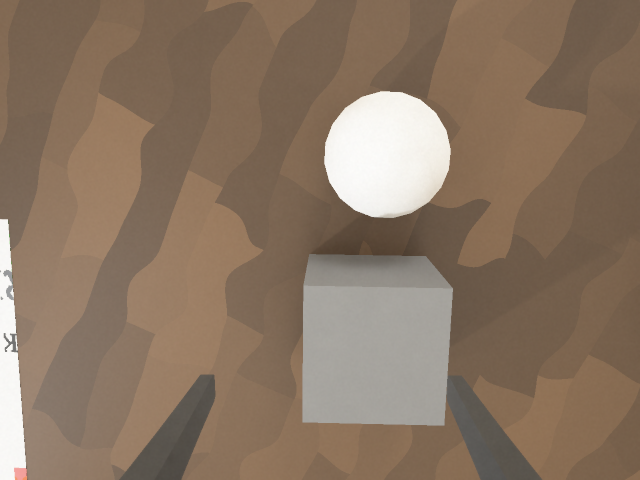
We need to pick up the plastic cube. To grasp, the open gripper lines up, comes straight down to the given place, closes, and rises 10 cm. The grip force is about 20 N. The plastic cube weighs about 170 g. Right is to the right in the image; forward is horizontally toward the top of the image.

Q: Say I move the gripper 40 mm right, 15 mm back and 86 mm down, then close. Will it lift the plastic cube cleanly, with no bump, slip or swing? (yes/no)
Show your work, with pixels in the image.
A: Open fingertips: (340, 331) and (490, 331)
Their height above the table: 20 mm
Way in: a finger hits the plastic cube at (341, 373).
Answer: no

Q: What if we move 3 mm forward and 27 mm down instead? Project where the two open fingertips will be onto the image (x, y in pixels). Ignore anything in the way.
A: (231, 342) and (430, 342)

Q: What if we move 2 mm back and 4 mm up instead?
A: (212, 396) and (449, 397)

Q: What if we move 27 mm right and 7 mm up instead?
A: (303, 398) and (547, 399)

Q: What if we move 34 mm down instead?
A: (234, 343) and (426, 343)

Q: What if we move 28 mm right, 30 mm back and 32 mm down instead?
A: (312, 419) and (500, 420)

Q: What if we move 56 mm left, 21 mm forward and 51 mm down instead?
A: (99, 276) and (276, 276)

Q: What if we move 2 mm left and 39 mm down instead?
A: (231, 337) and (417, 337)
